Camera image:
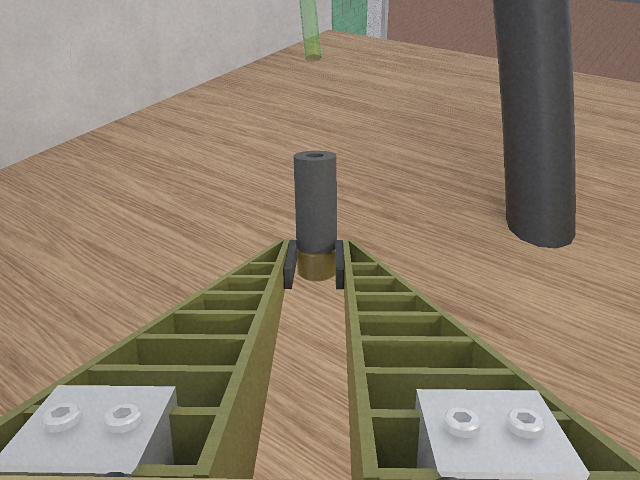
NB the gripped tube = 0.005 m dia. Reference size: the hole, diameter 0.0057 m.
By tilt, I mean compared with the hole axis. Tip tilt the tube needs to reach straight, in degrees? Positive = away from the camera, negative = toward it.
+29°
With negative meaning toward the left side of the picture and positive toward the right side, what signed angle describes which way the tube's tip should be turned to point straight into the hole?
-4°
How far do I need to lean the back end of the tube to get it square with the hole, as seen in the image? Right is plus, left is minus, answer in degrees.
4°
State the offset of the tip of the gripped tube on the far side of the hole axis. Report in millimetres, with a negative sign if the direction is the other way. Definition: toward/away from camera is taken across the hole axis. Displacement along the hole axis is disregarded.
0.0
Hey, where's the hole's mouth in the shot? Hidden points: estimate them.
(315, 155)
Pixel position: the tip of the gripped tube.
(313, 58)
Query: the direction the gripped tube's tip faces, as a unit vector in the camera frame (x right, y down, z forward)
[0.10, 0.99, -0.13]
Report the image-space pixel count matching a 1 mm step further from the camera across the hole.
0.7
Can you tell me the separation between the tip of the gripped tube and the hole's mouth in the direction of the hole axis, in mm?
29.1 mm
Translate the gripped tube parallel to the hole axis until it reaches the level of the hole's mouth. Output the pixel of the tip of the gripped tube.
(314, 155)
